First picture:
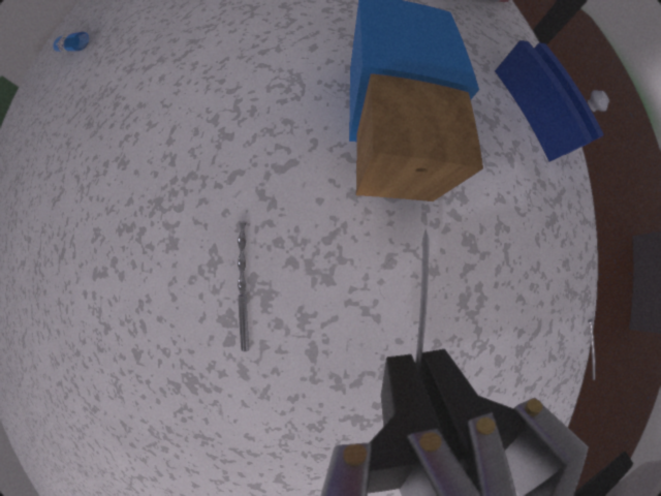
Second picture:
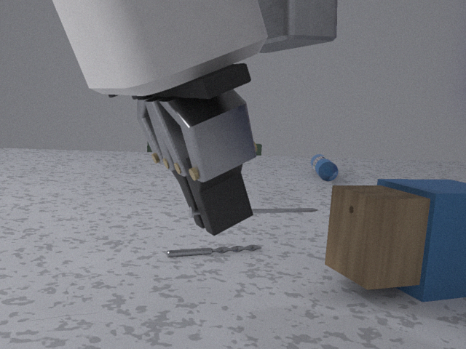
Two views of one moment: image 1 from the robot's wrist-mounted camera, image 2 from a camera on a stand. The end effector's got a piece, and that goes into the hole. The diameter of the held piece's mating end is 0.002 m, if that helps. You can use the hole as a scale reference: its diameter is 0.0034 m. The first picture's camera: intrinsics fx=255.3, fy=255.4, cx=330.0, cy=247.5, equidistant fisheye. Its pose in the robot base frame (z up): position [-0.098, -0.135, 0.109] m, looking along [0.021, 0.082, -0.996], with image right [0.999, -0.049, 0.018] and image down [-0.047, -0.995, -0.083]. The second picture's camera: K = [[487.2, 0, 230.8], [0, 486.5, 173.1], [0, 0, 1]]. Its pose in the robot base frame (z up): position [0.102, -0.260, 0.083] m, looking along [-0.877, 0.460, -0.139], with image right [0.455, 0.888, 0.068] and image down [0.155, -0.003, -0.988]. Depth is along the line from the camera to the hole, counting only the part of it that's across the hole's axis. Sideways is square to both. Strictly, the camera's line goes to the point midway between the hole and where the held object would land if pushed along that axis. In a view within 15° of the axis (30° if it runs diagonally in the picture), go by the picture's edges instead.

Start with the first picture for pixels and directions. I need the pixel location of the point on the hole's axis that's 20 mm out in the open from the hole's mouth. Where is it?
(423, 235)

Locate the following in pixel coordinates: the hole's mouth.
(421, 170)

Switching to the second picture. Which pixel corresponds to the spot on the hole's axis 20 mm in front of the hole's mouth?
(313, 210)

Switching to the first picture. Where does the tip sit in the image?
(425, 228)

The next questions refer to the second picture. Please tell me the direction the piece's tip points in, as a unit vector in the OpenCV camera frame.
[0.93, 0.01, 0.38]

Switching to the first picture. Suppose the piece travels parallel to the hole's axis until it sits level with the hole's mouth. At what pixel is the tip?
(423, 170)

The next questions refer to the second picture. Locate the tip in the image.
(318, 209)

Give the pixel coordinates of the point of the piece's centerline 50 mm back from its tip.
(213, 211)

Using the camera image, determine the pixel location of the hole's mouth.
(350, 209)

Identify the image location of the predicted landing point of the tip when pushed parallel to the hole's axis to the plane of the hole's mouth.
(351, 209)

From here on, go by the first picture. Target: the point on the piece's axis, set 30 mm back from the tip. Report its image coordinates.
(421, 331)
